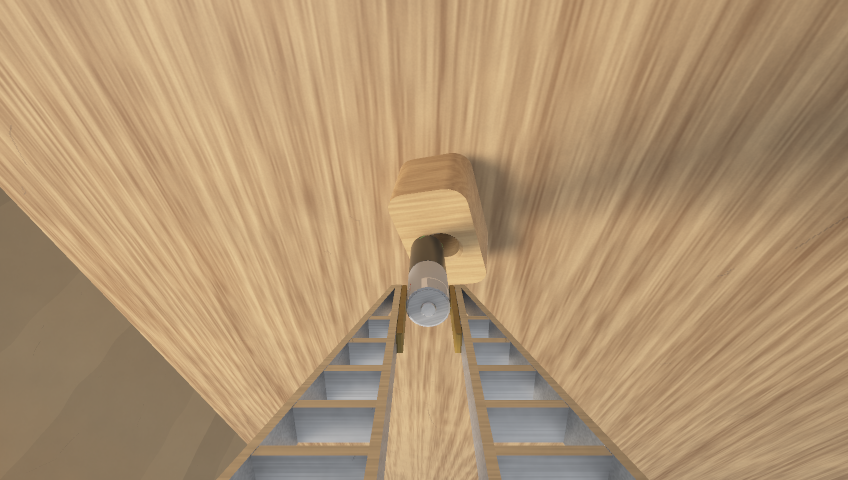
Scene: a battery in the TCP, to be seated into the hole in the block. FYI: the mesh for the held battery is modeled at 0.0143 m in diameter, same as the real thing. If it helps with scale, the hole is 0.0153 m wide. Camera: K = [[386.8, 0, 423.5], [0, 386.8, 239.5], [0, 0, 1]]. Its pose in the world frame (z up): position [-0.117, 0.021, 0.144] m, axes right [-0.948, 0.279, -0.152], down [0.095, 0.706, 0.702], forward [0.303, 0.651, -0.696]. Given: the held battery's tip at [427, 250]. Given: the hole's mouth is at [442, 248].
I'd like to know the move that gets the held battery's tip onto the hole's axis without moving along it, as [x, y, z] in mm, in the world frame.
[-5.5, 3.3, 0.0]
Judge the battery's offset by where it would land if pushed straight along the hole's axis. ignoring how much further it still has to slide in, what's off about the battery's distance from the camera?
it's too close
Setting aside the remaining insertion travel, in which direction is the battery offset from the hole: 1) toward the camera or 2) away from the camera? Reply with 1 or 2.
1
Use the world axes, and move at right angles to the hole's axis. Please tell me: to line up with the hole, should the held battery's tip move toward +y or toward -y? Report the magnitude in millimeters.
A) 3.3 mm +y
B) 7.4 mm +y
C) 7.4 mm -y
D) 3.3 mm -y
A
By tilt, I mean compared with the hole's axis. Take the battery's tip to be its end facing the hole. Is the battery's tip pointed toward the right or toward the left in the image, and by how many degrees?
Toward the left, 5°
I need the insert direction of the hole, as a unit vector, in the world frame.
[0.00, 0.00, -1.00]
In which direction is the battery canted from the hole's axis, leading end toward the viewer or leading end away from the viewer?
Away
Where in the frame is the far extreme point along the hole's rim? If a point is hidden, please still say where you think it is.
[439, 259]
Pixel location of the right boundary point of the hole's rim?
[459, 251]
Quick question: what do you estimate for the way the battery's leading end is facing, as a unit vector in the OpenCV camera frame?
[0.00, -0.34, 0.94]
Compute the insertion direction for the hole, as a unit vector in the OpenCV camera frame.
[0.15, -0.70, 0.70]
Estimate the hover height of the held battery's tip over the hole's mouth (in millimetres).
3.9 mm
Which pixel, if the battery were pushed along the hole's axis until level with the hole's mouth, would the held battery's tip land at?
[428, 244]
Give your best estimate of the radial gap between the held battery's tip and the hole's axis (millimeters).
6.4 mm
